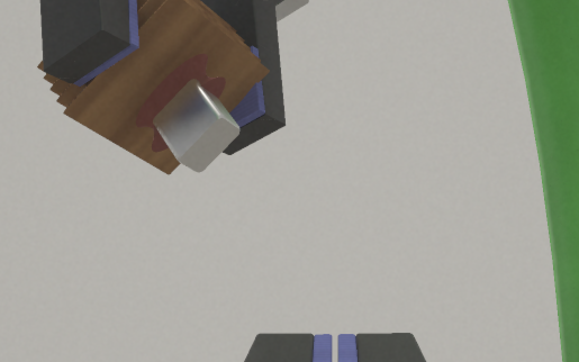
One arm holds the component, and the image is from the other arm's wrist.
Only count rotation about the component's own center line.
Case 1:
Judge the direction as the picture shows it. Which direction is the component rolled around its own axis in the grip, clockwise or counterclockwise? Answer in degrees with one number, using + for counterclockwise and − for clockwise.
-7.6
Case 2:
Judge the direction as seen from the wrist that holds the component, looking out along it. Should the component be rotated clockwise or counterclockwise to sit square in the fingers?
Clockwise
